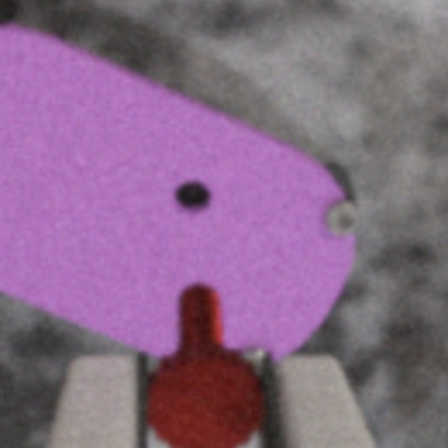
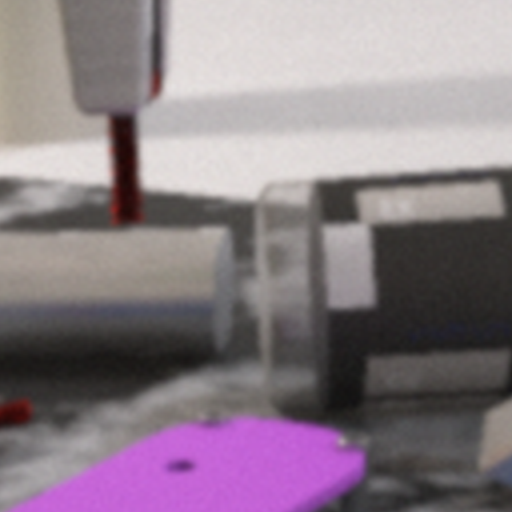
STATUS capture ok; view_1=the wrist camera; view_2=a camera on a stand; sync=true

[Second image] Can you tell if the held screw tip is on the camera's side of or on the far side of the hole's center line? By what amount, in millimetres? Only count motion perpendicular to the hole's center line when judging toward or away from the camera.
0.6 mm to the far side
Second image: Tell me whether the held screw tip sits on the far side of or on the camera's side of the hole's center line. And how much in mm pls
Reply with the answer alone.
0.6 mm to the far side
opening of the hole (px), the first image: (192, 198)
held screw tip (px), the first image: (198, 300)
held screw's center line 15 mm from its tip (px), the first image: (203, 371)
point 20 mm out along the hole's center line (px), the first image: (196, 264)
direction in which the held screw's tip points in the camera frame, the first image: [0.00, -0.48, 0.88]
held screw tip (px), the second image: (128, 220)
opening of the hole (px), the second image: (179, 466)
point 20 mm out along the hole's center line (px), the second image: (173, 346)
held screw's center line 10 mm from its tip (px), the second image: (124, 156)
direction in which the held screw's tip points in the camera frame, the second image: [0.10, 0.94, 0.33]
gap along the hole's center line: 40.3 mm
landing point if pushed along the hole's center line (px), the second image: (141, 466)
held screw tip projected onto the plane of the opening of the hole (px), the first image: (189, 157)
